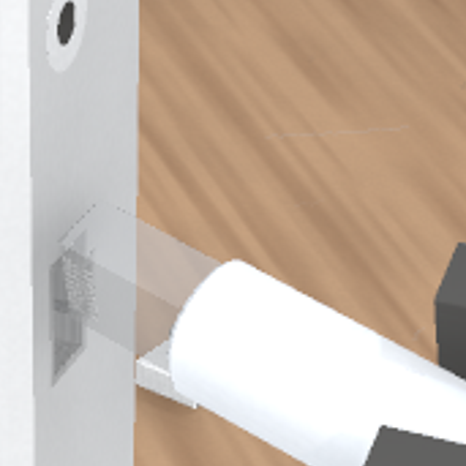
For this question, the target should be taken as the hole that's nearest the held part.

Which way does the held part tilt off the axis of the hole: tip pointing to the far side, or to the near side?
far side
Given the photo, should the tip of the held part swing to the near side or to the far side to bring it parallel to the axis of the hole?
near side
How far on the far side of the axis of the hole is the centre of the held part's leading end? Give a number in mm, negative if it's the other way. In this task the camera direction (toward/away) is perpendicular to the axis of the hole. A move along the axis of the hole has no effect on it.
-4
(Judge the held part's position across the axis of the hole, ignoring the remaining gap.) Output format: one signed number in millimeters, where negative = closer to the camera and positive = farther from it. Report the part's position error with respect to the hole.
-4
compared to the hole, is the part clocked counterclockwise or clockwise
counterclockwise
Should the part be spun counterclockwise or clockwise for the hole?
Clockwise
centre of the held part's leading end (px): (83, 257)
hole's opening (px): (67, 309)
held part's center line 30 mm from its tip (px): (333, 394)
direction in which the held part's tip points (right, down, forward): [-0.81, -0.47, 0.35]
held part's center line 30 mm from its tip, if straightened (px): (370, 321)
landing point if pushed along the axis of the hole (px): (66, 254)
